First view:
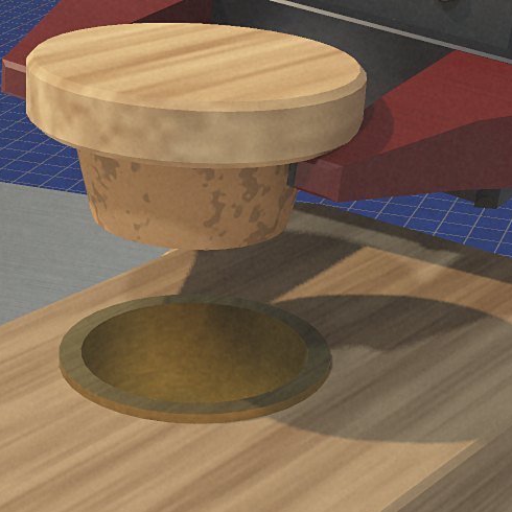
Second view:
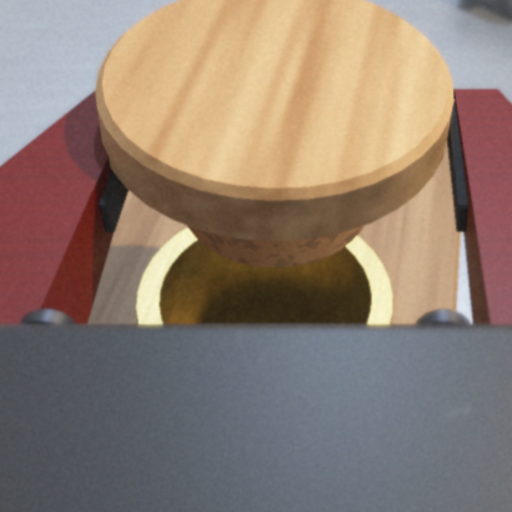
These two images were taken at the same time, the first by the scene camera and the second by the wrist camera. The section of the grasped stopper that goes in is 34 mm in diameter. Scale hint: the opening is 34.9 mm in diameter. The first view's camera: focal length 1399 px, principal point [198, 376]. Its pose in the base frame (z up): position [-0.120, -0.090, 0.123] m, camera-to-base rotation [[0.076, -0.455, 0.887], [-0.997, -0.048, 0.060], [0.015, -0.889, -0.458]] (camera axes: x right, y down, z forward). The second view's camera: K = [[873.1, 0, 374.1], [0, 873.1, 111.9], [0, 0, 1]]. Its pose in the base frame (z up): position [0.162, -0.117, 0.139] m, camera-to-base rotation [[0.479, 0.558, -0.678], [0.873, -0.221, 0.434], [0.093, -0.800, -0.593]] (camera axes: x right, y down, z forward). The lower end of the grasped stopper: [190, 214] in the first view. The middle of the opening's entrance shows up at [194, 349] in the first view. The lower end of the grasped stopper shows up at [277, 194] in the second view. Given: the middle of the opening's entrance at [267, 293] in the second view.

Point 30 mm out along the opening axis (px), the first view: [197, 162]
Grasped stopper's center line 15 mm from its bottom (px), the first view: [194, 114]
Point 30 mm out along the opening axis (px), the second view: [271, 152]
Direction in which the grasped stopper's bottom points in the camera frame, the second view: [-0.08, 0.78, 0.62]
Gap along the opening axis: 21.8 mm
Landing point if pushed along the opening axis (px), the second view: [273, 292]
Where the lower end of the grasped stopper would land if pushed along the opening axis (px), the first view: [188, 348]
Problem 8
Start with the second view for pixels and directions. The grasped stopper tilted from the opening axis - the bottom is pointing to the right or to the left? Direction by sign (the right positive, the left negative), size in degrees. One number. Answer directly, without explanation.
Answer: 1
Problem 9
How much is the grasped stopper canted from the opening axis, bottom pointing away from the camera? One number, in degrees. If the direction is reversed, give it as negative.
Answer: 2
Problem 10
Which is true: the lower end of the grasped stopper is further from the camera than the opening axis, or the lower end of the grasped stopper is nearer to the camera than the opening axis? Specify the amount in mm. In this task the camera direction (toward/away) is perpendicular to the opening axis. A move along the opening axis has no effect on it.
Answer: 0.1 mm further
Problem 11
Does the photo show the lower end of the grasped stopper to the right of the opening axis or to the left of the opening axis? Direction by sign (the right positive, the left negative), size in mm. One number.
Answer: 1.1
